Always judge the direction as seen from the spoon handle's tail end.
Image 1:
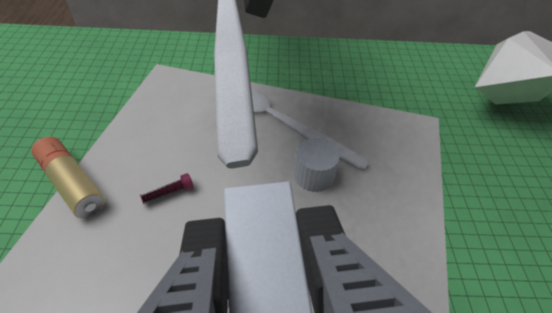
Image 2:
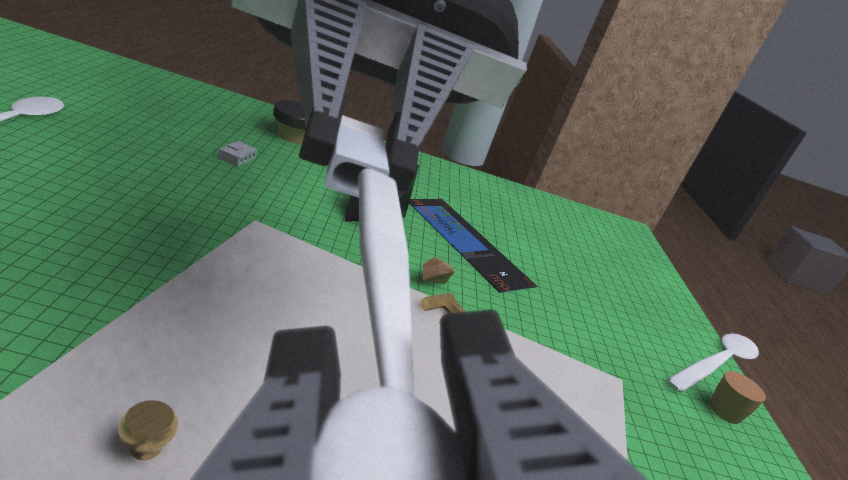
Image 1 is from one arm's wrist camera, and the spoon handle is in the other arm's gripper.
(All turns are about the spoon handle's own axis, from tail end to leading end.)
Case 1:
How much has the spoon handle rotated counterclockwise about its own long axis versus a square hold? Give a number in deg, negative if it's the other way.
-30
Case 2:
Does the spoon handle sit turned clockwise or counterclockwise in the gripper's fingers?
clockwise
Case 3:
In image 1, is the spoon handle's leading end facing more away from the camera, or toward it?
toward
